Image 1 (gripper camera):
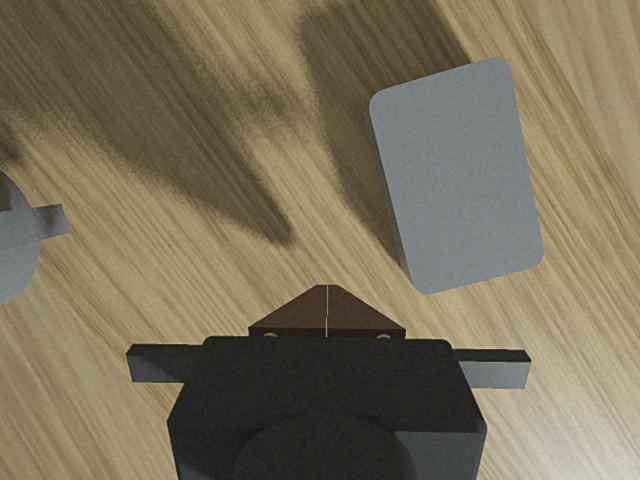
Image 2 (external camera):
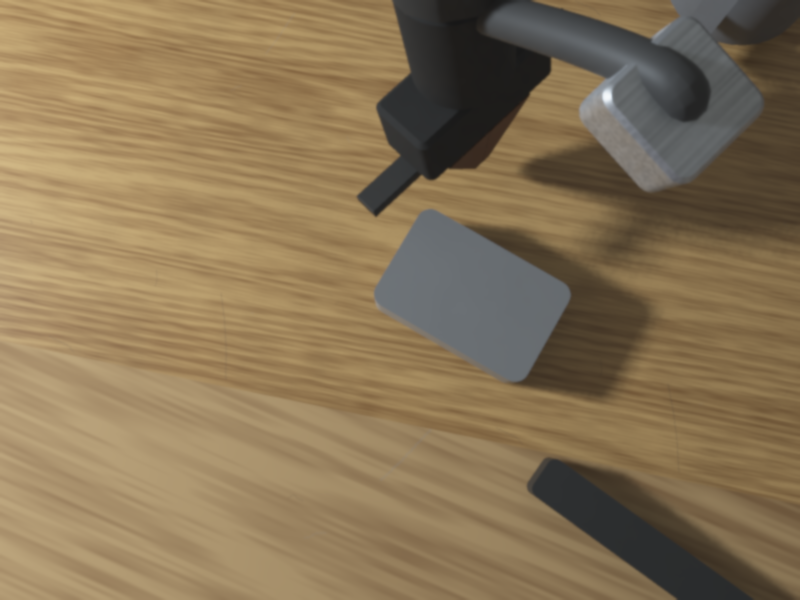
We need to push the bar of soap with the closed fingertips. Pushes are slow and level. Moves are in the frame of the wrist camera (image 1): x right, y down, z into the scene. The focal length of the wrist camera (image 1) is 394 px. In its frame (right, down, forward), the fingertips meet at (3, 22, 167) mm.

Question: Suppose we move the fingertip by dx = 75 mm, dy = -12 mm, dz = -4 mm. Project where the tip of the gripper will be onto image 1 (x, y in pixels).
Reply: (507, 262)

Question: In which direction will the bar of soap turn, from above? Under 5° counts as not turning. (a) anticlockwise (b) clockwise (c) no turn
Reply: a

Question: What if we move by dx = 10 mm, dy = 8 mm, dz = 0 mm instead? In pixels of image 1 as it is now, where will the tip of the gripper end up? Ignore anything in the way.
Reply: (349, 309)

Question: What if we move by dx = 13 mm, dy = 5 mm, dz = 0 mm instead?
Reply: (358, 302)
